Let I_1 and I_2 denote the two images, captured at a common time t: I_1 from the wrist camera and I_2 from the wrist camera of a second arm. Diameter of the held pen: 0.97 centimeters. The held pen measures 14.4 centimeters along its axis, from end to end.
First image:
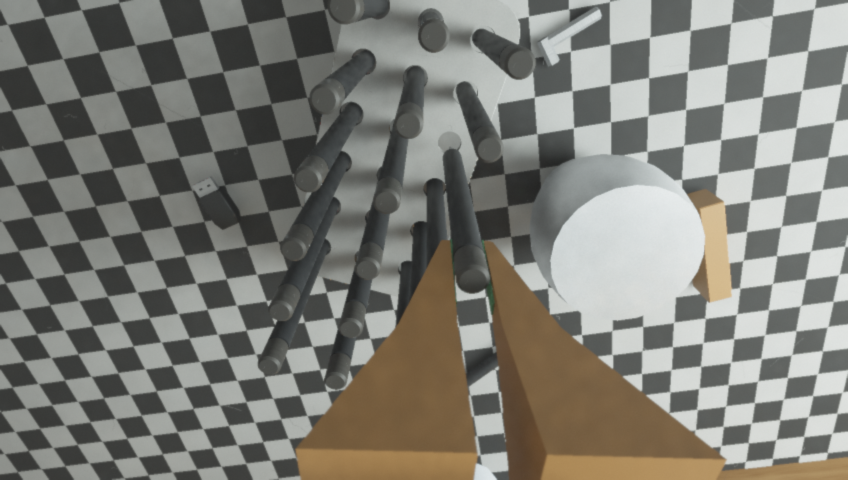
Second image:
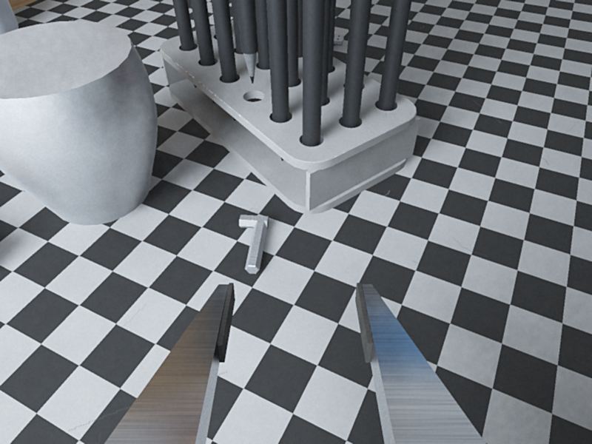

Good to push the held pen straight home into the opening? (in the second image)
Yes. It's lined up and straight, so slide it straight in.
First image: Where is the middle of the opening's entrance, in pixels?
(449, 143)
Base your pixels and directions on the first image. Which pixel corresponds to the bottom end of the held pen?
(450, 147)
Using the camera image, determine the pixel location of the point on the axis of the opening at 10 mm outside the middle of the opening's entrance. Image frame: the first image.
(450, 147)
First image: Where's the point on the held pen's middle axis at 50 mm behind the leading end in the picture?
(455, 176)
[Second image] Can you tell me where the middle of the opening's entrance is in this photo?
(253, 96)
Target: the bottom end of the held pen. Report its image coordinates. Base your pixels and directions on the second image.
(252, 83)
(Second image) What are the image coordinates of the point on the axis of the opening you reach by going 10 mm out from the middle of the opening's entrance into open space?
(252, 81)
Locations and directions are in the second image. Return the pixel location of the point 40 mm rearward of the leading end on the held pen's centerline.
(246, 14)
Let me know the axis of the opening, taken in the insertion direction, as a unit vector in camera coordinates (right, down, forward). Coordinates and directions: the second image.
[0.01, 0.70, 0.71]
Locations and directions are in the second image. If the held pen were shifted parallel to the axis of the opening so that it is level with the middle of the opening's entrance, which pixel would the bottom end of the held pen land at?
(253, 96)
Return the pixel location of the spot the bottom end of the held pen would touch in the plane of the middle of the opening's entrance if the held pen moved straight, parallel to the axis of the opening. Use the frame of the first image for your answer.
(449, 143)
